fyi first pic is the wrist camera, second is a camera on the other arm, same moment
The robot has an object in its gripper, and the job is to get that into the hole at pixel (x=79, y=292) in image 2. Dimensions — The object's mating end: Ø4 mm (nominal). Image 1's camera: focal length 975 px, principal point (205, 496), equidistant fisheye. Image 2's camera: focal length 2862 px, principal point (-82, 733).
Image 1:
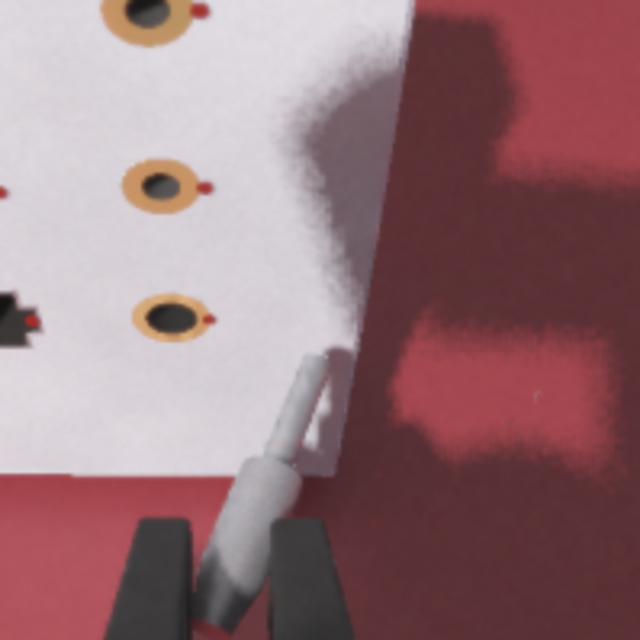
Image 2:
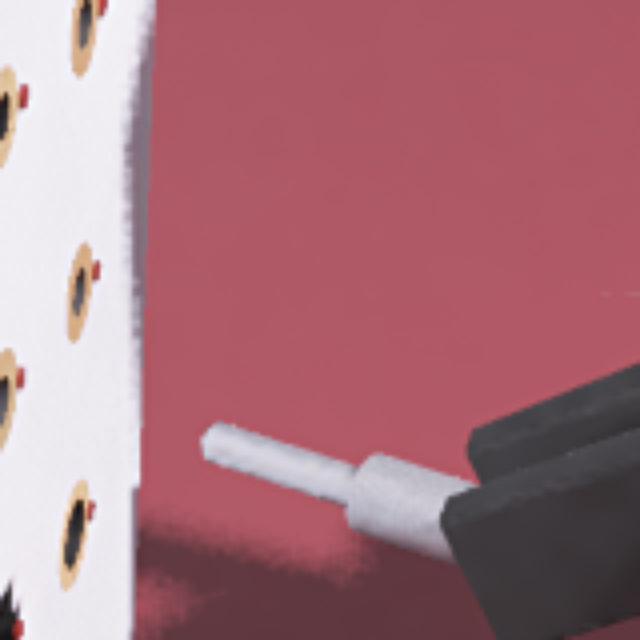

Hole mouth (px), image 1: (161, 186)
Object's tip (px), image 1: (318, 360)
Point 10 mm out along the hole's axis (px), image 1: (156, 249)
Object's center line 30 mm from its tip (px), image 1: (236, 561)
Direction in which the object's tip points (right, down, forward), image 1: [0.36, -0.83, 0.43]
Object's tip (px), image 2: (209, 439)
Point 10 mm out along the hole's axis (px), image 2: (187, 305)
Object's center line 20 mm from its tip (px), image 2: (386, 498)
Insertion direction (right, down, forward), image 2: [-0.95, -0.16, 0.27]
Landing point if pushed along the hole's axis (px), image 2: (126, 428)
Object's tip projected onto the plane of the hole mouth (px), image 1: (315, 309)

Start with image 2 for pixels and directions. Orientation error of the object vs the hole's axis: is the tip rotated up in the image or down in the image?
Up

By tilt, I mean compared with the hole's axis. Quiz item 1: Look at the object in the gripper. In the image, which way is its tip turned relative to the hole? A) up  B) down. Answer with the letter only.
A

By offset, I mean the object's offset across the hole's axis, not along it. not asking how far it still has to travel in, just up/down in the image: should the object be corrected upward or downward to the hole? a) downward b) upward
b

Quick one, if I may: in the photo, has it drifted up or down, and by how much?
Down, 12.1 mm

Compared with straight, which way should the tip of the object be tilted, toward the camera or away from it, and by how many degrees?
Toward the camera, 18°

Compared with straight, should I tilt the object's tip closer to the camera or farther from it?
Closer to the camera.

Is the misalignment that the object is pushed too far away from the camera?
Yes

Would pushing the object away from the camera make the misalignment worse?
Yes

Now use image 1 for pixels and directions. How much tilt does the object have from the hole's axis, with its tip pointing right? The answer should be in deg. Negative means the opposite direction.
20
